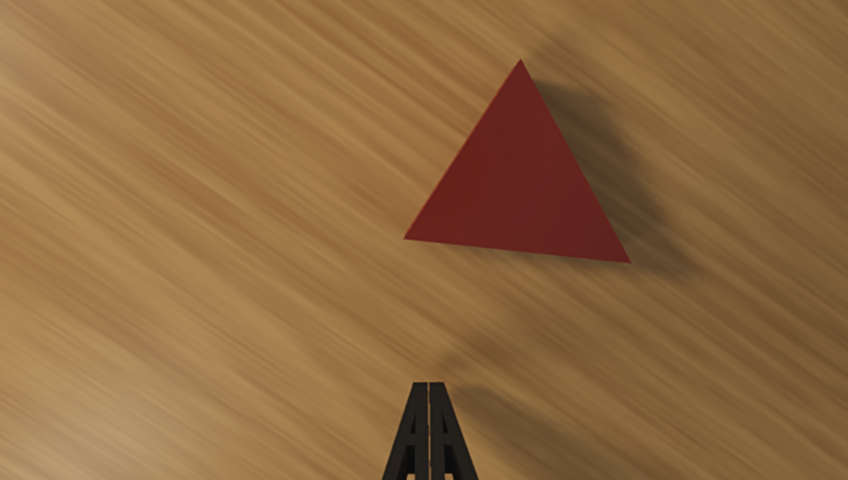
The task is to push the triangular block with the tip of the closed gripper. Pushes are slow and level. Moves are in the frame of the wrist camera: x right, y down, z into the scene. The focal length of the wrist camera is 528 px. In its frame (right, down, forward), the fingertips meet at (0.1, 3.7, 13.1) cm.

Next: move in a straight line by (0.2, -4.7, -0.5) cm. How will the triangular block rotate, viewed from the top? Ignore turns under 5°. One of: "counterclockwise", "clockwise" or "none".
clockwise
